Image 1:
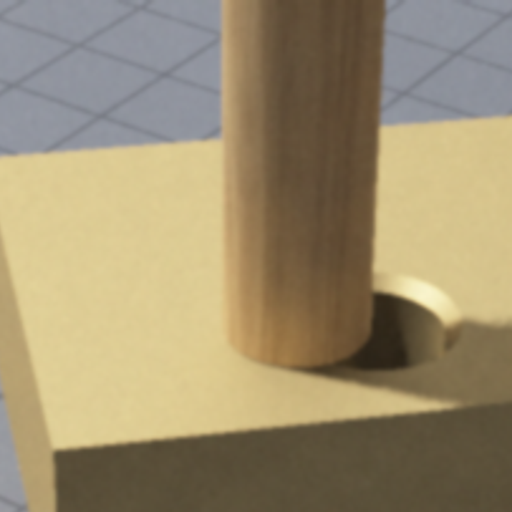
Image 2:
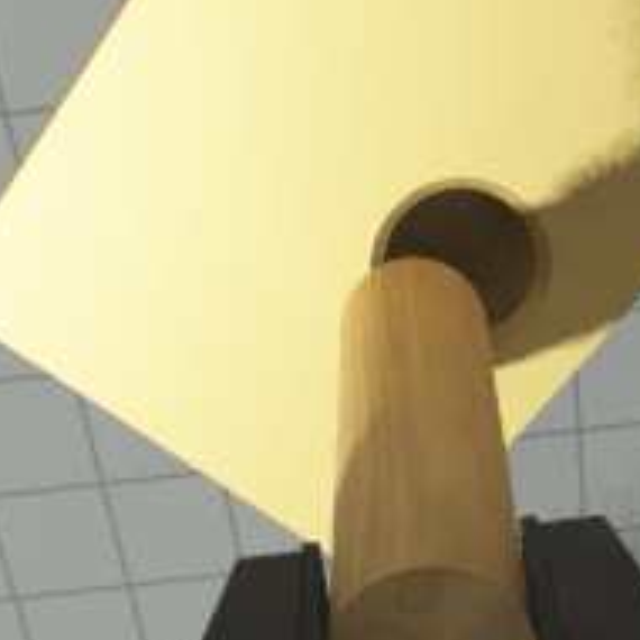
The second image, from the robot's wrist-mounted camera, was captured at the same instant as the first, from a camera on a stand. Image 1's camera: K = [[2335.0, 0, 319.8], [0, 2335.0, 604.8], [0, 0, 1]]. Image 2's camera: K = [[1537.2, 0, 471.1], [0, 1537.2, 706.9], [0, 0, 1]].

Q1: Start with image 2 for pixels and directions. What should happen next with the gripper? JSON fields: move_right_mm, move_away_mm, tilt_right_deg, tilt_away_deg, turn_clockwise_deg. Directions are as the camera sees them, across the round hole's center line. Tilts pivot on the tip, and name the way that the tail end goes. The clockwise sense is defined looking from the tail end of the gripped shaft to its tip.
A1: {"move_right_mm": 5.8, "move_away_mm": -5.8, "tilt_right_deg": 1, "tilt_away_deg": 0, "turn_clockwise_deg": 0}
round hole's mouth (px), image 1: (372,319)
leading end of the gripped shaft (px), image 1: (296,325)
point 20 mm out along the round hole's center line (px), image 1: (382,149)
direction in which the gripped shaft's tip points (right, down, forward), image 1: [-0.03, 0.77, 0.64]
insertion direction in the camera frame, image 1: [-0.04, 0.77, 0.64]
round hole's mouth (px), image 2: (461,269)
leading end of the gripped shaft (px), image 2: (413,328)
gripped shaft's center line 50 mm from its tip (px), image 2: (427,572)
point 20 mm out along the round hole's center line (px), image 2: (473,345)
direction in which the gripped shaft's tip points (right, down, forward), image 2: [-0.05, -0.59, 0.81]
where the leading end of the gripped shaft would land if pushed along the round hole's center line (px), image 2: (413,328)
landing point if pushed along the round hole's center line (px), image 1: (296,327)
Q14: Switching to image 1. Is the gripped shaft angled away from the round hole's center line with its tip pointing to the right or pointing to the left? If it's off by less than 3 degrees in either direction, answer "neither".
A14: neither
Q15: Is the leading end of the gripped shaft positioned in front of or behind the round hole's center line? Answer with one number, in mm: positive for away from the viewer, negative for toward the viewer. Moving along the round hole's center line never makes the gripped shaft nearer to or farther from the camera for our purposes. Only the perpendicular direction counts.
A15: -2
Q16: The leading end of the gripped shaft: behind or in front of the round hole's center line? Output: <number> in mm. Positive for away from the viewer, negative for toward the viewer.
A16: -2
